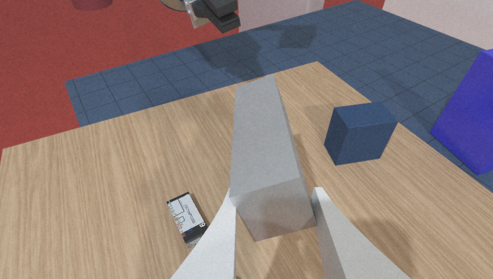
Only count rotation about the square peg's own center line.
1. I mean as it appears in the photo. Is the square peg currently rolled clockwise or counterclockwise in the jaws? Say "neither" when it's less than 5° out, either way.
Counterclockwise
